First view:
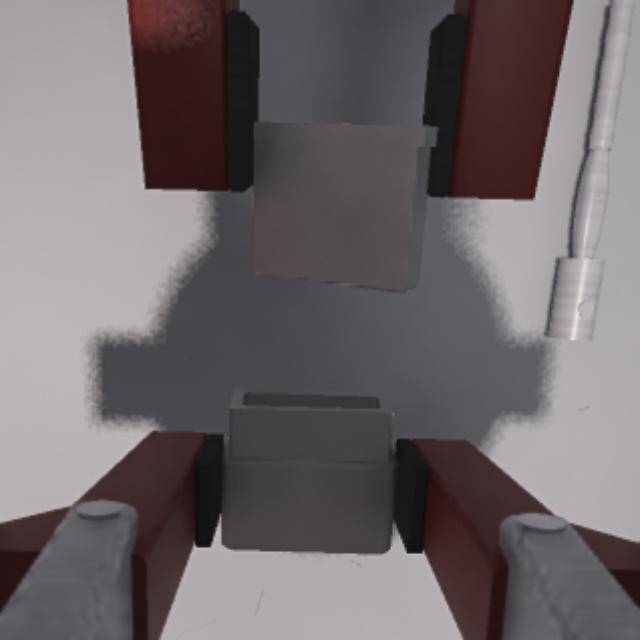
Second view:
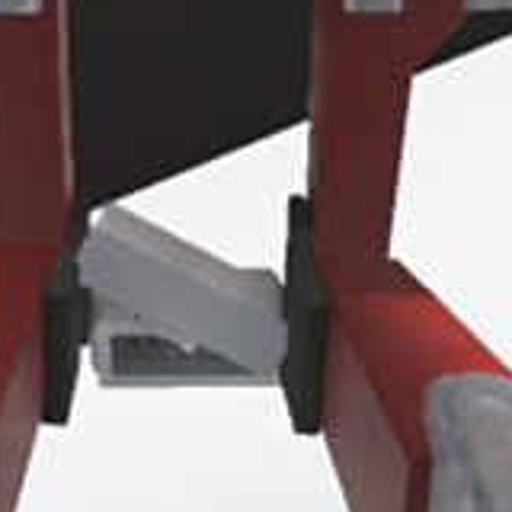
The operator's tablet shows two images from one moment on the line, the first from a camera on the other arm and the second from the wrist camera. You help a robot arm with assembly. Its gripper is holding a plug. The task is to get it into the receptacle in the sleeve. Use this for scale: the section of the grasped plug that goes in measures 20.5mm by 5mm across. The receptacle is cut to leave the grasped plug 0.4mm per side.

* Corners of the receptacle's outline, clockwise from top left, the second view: [109, 334], [272, 333], [271, 375], [110, 376]
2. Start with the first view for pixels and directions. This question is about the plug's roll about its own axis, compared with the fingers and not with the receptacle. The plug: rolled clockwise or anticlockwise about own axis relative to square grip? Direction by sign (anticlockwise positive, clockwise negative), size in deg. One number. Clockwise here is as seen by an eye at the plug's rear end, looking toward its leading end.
-26
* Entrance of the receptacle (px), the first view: [311, 400]
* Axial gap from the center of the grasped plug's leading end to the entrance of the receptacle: 22.1 mm
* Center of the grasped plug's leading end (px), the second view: [180, 261]
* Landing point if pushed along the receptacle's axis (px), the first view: [325, 446]
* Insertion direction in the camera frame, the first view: [-0.02, 0.92, 0.40]
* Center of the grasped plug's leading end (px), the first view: [333, 280]
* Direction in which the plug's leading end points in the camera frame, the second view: [0.00, -0.25, 0.97]
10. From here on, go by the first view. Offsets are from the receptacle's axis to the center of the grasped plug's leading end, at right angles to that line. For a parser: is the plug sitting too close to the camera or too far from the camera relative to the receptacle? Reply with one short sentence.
It is too close to the camera.
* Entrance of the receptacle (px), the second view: [190, 355]
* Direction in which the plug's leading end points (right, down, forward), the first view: [-0.02, 0.92, 0.40]
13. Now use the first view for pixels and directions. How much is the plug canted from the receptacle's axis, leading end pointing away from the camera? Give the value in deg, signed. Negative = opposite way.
0
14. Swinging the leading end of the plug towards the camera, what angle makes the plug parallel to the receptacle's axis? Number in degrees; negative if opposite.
0
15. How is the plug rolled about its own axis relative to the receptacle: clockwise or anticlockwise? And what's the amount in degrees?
28° clockwise
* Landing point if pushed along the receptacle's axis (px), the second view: [178, 221]
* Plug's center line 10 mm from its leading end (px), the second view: [181, 284]
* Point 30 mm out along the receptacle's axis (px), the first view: [319, 197]
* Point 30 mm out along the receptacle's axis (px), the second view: [196, 441]
